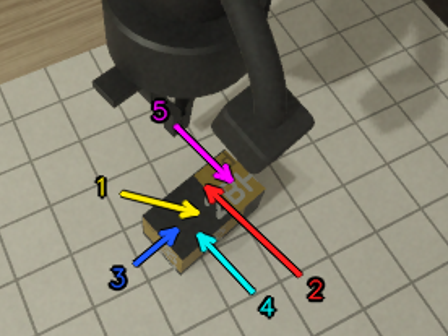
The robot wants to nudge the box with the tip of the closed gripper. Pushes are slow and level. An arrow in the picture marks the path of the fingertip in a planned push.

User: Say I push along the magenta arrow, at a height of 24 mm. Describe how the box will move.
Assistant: It slides, and turns clockwise by about 25° (seen from above).
